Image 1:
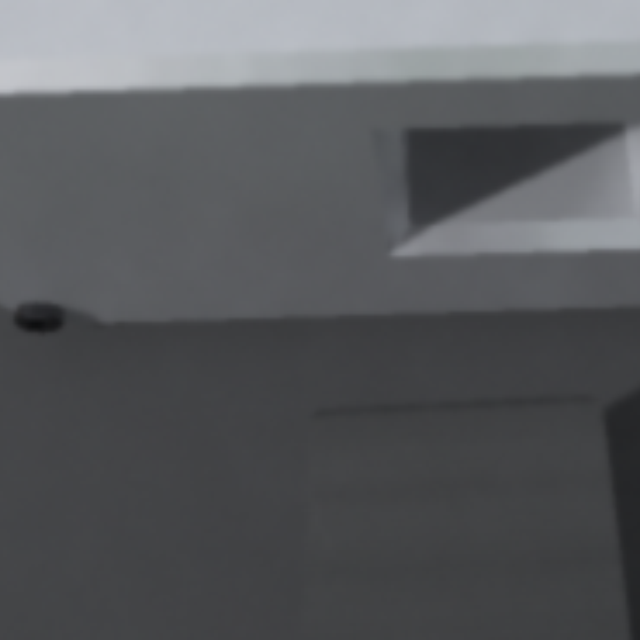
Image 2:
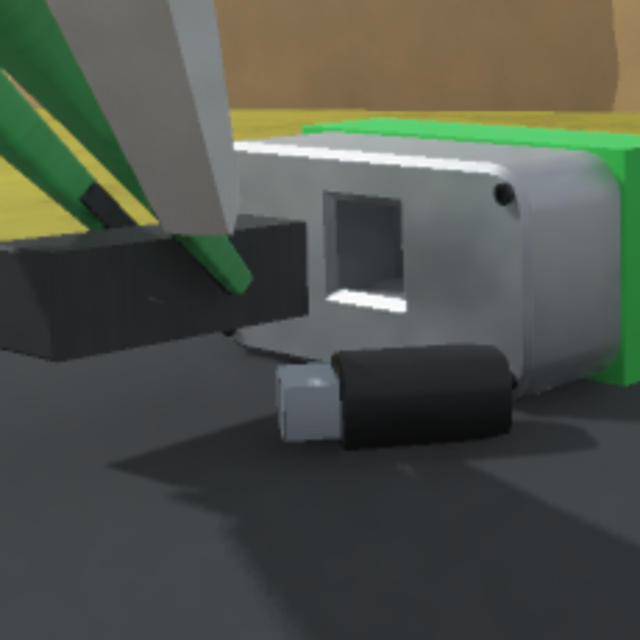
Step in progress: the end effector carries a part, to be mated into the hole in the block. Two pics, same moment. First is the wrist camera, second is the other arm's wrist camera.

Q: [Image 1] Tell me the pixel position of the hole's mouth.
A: [528, 194]
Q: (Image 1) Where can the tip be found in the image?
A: [457, 442]
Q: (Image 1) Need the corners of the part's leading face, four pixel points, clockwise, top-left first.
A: [321, 408], [588, 394], [574, 472], [343, 484]
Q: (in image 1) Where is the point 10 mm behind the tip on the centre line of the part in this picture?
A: [464, 601]
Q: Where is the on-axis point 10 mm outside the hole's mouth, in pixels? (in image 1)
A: [537, 317]
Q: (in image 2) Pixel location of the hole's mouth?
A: [362, 250]
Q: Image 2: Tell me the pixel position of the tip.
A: [277, 263]
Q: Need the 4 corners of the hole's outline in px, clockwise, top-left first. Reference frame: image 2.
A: [328, 200], [394, 207], [397, 302], [332, 291]
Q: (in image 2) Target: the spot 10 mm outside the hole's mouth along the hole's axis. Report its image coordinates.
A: [328, 257]
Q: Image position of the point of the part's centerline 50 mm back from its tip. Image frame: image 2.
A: [74, 294]
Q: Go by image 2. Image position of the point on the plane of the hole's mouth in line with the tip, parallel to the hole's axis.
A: [342, 251]
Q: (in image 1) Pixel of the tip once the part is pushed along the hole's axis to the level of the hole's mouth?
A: [450, 200]
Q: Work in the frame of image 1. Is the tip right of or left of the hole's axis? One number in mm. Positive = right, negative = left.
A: -6.5
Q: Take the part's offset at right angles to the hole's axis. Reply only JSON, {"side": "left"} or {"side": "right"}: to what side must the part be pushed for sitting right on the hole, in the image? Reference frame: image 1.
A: {"side": "right"}
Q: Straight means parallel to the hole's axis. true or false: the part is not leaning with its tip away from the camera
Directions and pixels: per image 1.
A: false
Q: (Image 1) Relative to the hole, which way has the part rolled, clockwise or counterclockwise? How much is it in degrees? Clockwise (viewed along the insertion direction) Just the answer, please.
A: 0 deg
